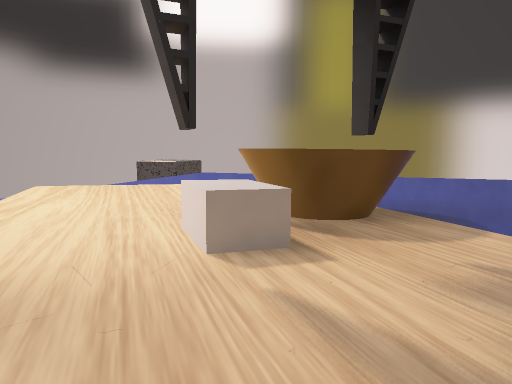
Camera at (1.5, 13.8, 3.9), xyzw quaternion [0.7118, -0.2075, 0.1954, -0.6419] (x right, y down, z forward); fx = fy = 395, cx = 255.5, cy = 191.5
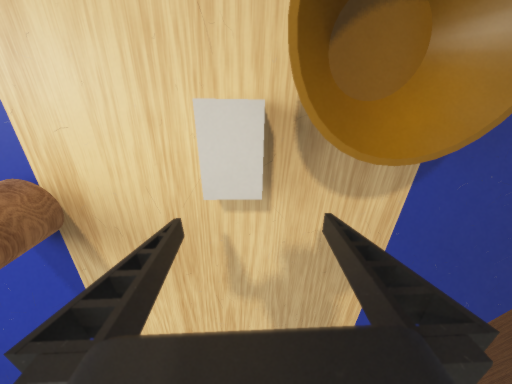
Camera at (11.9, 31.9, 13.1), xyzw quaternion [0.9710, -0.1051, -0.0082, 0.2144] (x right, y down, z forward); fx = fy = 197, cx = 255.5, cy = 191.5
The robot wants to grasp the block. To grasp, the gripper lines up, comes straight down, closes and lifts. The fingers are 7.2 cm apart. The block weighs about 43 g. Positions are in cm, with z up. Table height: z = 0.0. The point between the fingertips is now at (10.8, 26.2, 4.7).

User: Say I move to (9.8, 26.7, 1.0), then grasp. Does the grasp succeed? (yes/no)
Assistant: yes

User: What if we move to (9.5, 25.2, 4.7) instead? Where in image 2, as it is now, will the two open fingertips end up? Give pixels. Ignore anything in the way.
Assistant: (166, 247) and (300, 242)

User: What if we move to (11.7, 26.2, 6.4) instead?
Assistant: (189, 247) and (356, 241)

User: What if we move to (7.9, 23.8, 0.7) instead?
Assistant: (172, 230) and (268, 227)
